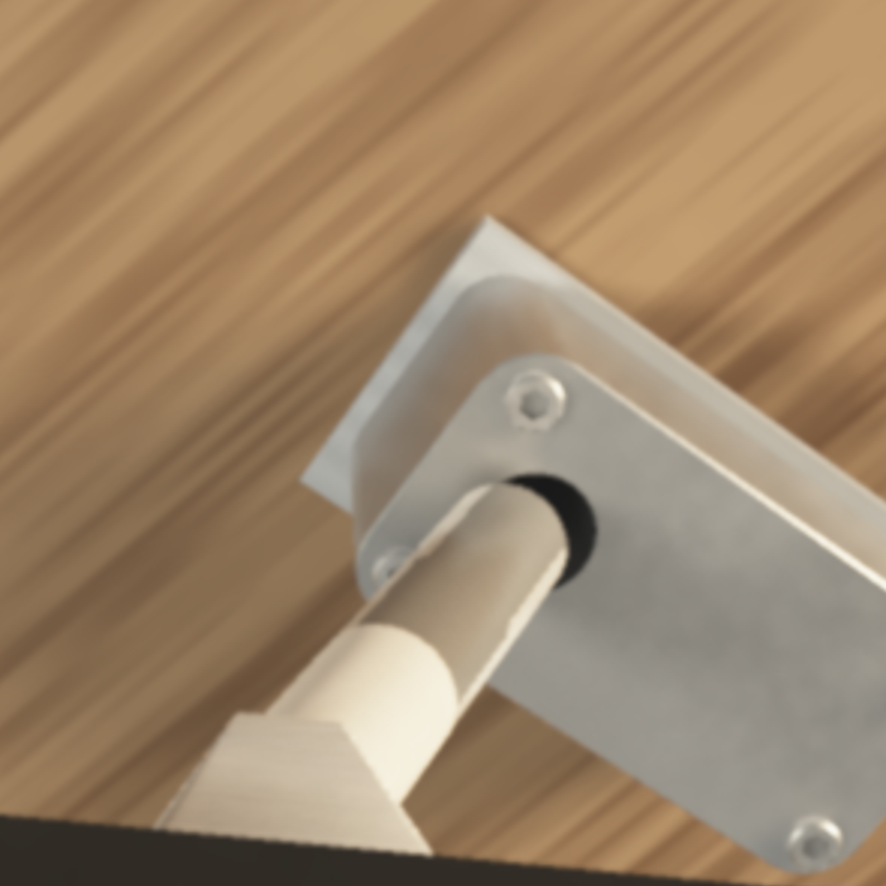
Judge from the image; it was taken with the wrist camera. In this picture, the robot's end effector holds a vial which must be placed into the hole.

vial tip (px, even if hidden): (509, 539)
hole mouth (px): (532, 534)
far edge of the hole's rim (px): (549, 591)
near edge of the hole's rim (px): (516, 475)
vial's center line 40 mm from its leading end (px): (379, 700)
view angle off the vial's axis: 27°
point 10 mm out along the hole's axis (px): (543, 568)
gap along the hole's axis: 2 mm
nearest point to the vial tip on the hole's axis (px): (535, 541)
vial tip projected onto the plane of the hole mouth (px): (506, 531)
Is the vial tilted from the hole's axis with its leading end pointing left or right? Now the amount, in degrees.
right, 21°
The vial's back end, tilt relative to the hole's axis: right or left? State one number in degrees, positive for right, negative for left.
-21
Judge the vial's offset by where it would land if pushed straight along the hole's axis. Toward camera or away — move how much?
1 mm away from the camera.
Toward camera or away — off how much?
1 mm toward the camera.
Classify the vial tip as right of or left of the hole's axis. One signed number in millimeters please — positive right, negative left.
-3
